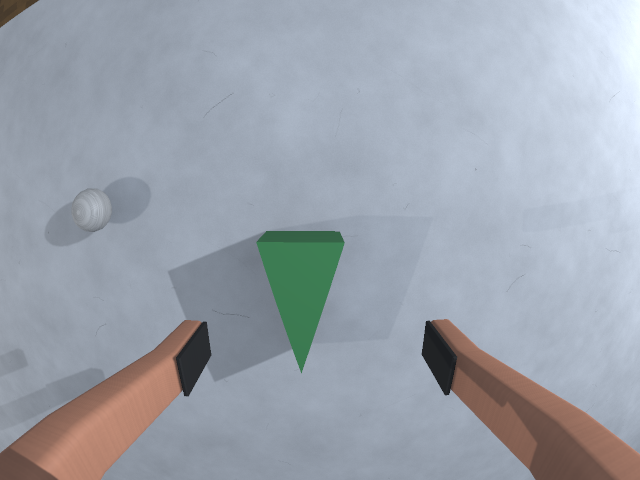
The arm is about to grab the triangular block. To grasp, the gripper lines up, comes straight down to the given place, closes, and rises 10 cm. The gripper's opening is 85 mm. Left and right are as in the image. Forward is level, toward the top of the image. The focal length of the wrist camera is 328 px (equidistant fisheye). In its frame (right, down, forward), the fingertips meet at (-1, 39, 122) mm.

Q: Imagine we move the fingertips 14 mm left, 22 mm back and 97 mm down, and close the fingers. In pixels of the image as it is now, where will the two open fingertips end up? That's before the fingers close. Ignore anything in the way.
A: (234, 301) and (357, 302)

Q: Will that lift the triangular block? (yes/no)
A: yes
